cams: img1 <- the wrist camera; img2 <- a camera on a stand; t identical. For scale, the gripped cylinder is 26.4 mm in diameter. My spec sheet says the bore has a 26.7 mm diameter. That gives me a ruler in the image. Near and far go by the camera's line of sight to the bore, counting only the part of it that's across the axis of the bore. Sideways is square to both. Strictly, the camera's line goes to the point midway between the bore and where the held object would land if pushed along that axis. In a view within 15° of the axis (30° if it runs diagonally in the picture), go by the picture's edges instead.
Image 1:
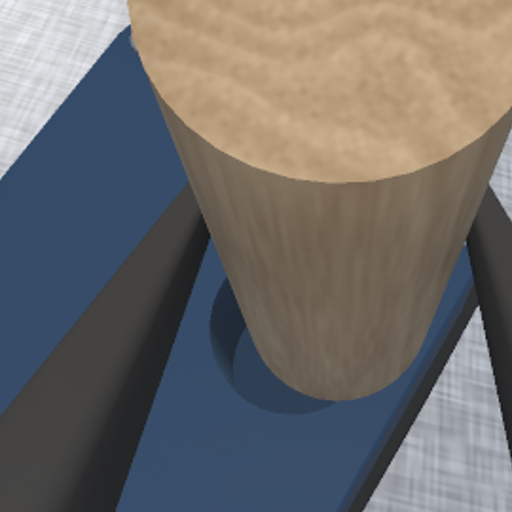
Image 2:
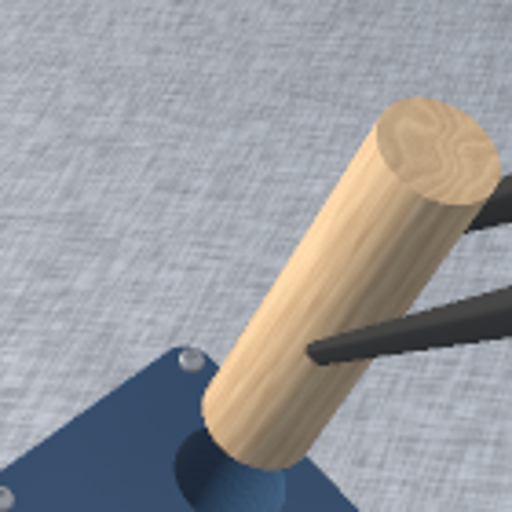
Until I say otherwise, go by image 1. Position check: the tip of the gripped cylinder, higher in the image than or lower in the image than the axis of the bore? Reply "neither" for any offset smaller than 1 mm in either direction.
neither
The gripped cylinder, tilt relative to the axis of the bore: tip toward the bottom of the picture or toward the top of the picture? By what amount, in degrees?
Up, 1°
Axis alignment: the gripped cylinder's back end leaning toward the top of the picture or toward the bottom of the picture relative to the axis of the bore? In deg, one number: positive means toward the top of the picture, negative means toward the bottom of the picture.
-1
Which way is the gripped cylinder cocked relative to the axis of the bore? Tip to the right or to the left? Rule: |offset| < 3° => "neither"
neither
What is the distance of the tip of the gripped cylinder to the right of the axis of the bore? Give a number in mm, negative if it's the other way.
6.9
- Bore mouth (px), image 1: (295, 323)
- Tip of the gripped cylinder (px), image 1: (338, 304)
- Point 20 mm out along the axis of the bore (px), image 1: (288, 295)
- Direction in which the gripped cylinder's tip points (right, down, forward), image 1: [-0.03, 0.45, 0.89]
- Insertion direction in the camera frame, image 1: [-0.02, 0.46, 0.89]
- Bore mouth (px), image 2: (230, 477)
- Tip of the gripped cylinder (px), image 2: (258, 418)
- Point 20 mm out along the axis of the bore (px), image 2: (260, 430)
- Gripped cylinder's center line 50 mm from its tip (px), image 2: (342, 292)
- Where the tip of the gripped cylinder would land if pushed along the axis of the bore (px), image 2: (236, 452)
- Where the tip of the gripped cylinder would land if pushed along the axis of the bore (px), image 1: (339, 324)
